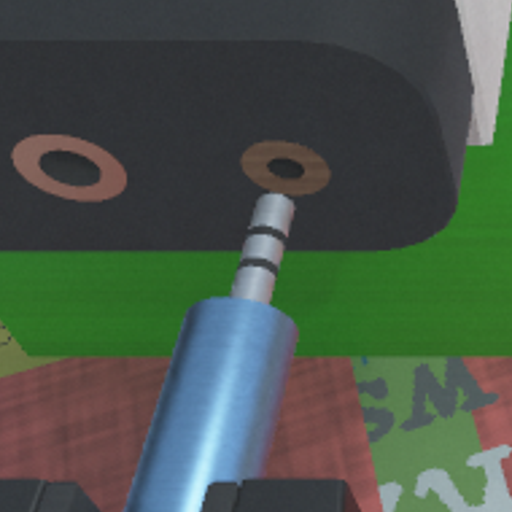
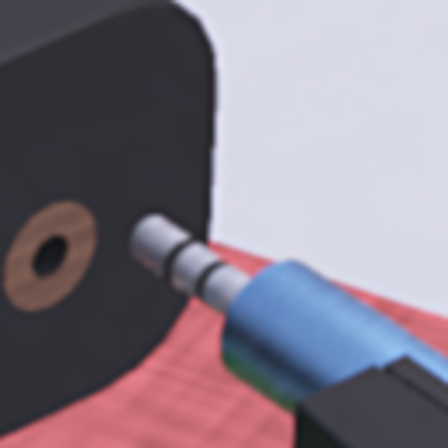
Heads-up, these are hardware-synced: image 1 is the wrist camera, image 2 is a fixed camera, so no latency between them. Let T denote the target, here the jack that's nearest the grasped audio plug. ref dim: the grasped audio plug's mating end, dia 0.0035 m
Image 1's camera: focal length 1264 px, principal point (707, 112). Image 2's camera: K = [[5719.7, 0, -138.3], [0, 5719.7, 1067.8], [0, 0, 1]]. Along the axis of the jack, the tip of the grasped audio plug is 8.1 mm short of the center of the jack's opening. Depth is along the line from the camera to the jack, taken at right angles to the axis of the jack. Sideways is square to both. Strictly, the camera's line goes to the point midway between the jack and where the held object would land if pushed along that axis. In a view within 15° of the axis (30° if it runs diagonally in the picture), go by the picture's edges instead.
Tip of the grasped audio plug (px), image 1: (277, 200)
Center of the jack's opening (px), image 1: (285, 168)
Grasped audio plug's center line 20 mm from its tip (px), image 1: (225, 387)
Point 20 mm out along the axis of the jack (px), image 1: (238, 337)
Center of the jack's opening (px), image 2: (49, 256)
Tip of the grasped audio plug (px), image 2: (143, 234)
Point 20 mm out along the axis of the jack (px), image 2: (224, 376)
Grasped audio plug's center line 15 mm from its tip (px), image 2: (278, 325)
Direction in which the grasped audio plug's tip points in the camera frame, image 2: [-0.62, -0.53, 0.58]
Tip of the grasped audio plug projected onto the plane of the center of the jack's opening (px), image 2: (73, 187)
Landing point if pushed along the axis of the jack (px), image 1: (295, 136)
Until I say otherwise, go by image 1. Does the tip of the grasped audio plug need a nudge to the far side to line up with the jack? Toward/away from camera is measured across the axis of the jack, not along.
Yes
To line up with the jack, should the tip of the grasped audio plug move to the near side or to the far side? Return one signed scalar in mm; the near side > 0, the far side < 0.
-6
